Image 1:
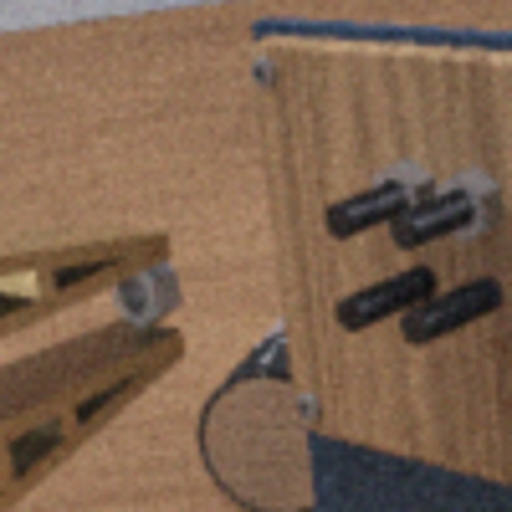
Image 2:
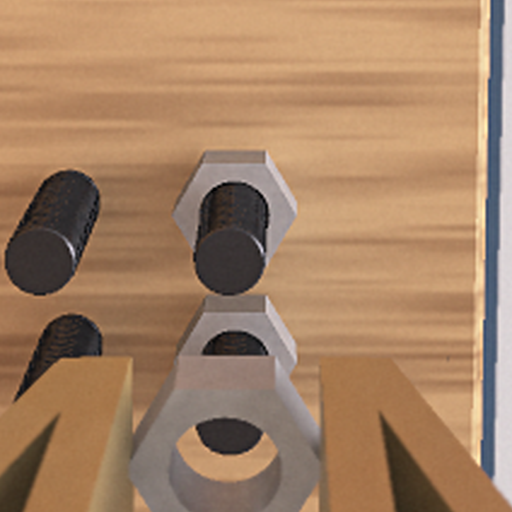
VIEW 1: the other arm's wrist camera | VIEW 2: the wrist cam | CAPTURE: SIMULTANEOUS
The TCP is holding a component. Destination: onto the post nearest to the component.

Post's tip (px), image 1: [336, 222]
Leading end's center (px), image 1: [159, 282]
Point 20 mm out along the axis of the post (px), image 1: [244, 259]
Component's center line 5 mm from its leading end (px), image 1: [133, 293]
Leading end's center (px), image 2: [228, 431]
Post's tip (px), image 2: [229, 262]
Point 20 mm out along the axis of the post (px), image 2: [219, 352]
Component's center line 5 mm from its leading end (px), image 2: [225, 470]
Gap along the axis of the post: 36 mm
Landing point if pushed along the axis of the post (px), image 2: [243, 247]
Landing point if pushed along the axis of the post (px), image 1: [330, 214]
